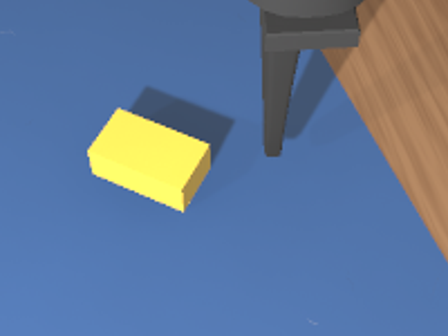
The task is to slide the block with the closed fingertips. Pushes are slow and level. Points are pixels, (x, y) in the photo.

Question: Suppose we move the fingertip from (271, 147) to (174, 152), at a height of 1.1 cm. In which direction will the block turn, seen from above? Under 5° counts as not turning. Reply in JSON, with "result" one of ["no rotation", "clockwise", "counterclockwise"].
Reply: {"result": "no rotation"}
